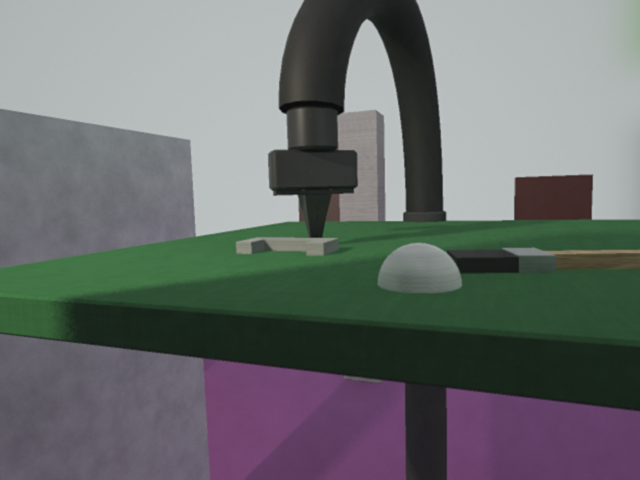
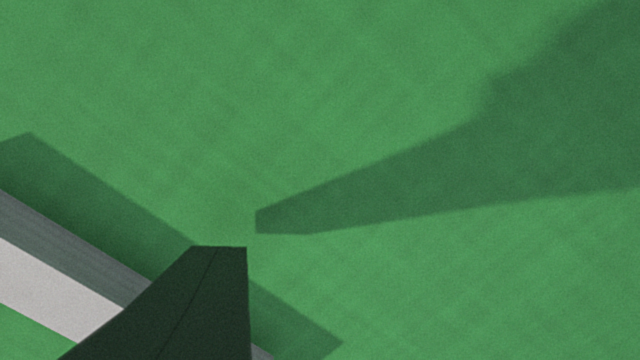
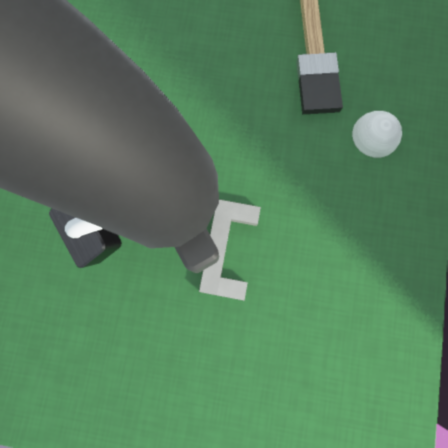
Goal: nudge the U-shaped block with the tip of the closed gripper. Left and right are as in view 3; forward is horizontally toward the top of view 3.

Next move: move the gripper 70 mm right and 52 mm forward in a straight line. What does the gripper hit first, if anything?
The U-shaped block
